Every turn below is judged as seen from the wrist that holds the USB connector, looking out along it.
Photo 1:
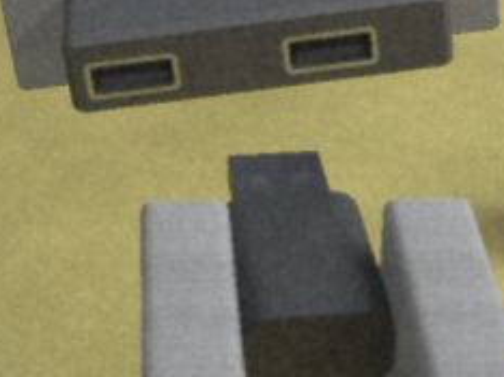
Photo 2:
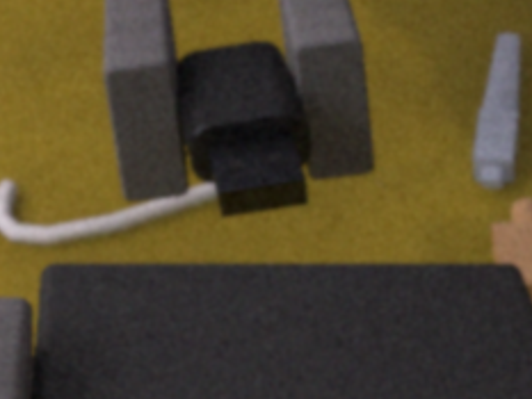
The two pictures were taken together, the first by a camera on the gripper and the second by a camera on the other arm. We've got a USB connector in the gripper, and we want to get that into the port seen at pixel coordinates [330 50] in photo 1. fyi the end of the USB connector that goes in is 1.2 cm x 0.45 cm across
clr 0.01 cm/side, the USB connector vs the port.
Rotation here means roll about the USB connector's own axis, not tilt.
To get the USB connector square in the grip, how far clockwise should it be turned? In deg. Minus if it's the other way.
0
